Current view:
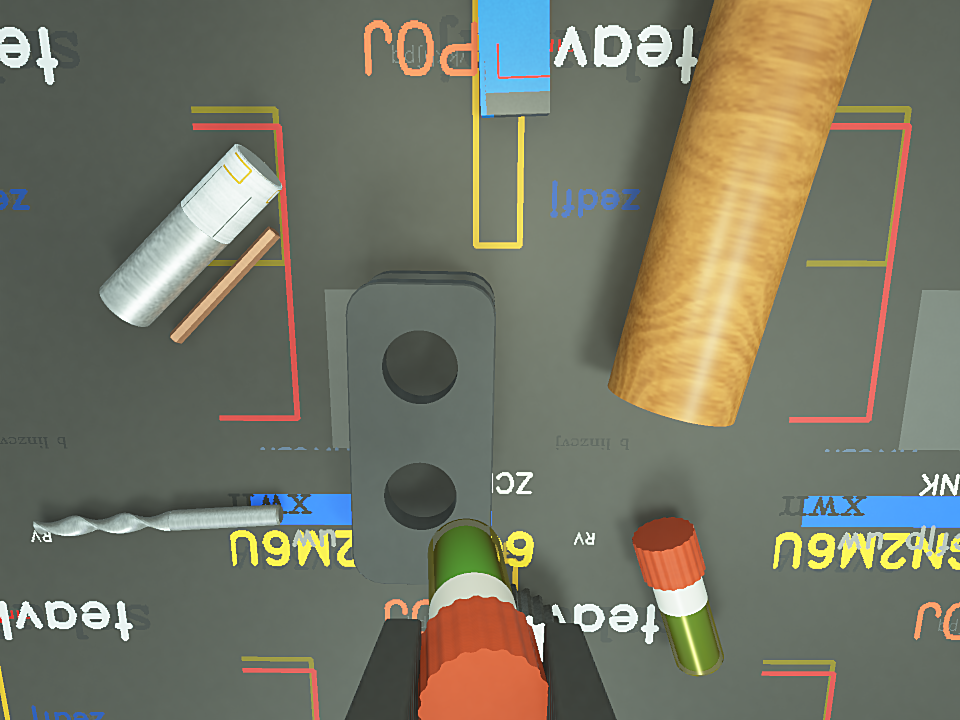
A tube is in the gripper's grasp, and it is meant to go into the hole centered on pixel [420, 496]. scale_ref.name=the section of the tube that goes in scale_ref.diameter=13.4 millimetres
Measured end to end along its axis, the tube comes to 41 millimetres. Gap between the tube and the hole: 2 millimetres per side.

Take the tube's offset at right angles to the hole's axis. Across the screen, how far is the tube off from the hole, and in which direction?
11 mm to the right

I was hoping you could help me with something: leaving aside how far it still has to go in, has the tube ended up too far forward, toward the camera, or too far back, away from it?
forward

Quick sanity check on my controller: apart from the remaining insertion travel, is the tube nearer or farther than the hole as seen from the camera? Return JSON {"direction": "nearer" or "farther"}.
{"direction": "nearer"}

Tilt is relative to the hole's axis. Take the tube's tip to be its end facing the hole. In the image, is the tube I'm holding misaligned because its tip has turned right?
No

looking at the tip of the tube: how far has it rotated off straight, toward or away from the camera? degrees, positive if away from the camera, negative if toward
+1.8°

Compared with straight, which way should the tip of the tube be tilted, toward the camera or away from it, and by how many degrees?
Toward the camera, 1.8°

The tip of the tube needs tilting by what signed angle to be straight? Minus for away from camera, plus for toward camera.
+1.8°
